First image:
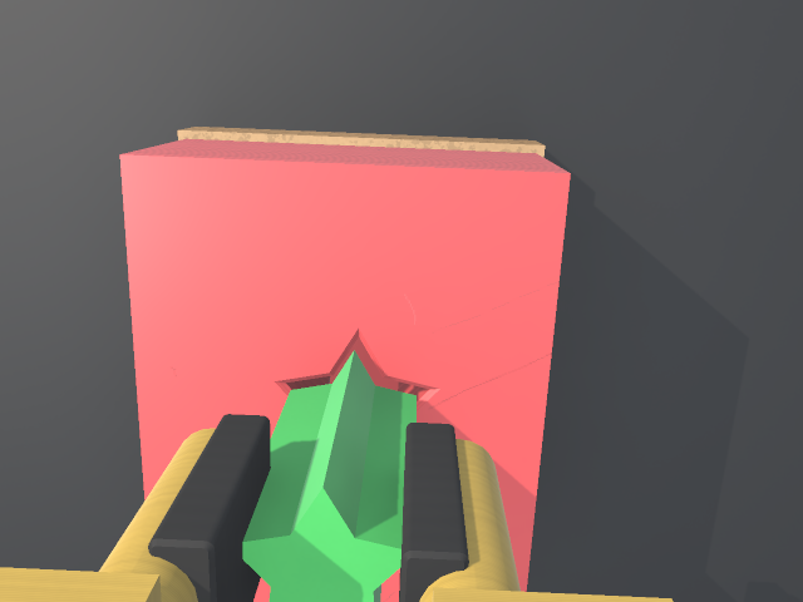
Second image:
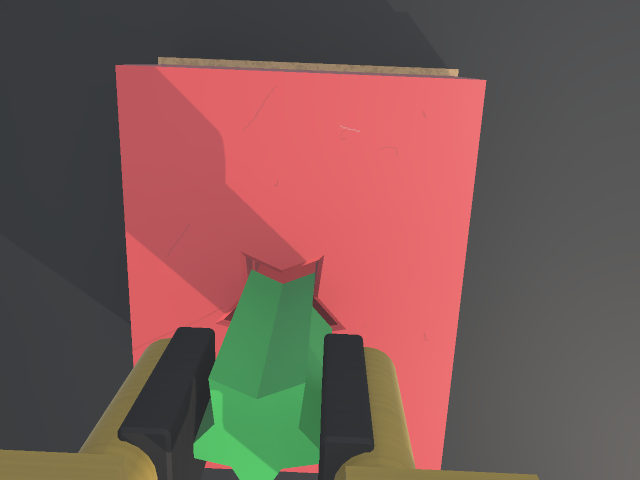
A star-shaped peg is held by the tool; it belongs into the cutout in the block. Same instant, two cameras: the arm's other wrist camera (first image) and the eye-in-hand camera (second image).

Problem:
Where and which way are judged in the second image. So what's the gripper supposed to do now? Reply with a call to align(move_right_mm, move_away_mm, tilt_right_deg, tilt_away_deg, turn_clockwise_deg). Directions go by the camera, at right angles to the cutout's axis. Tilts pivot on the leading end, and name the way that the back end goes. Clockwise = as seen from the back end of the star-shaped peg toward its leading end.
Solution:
align(-0.6, -0.3, 0, 0, 0)
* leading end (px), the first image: (353, 411)
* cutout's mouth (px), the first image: (356, 409)
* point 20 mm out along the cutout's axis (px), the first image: (346, 466)
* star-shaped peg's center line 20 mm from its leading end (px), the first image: (342, 469)
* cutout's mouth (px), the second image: (280, 306)
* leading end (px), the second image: (282, 311)
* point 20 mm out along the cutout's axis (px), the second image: (271, 349)
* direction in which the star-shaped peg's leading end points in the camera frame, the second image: [0.02, -0.29, 0.96]
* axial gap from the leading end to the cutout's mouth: 1.6 mm
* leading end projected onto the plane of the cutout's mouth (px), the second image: (283, 308)
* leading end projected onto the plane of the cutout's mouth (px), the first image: (353, 407)
